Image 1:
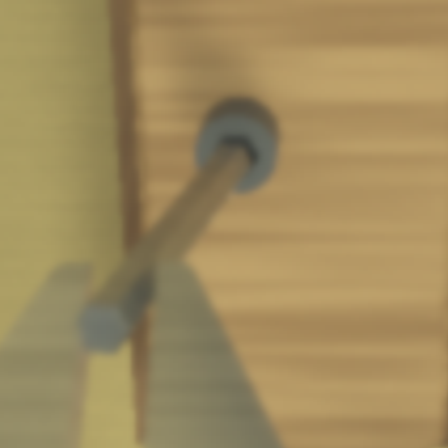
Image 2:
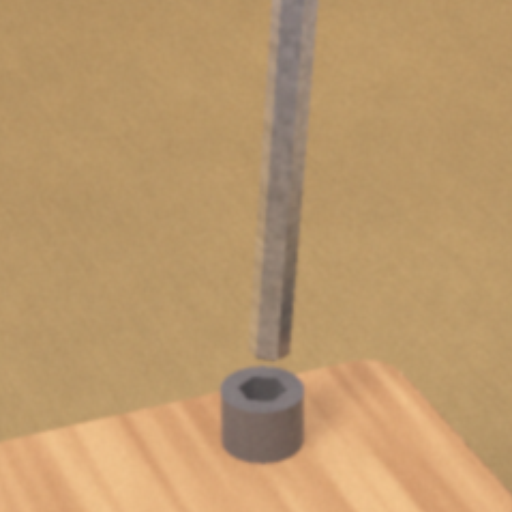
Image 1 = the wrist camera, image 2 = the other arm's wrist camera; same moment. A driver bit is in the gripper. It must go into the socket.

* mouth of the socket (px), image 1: (235, 155)
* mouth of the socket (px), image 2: (262, 388)
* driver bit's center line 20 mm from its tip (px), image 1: (177, 231)
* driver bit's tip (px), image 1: (230, 162)
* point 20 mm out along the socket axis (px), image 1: (214, 253)
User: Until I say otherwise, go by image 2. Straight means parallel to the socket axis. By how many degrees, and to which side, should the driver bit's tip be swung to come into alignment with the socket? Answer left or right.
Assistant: 4 degrees, right
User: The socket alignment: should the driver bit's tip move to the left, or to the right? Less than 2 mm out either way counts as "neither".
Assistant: neither
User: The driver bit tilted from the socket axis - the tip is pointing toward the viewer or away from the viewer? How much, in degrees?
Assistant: 8 degrees toward
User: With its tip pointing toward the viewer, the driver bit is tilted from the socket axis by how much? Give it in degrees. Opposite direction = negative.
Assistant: 8
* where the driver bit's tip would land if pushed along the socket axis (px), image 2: (268, 386)
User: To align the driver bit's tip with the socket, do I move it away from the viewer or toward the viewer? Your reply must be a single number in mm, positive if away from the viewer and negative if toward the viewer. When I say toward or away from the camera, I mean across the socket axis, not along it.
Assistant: -0.3
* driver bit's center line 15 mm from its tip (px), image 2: (281, 179)
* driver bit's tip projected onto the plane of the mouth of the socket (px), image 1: (234, 148)
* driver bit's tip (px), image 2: (268, 353)
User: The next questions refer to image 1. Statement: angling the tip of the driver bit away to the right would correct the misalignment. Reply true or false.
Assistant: false
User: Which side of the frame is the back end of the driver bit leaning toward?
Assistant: Left
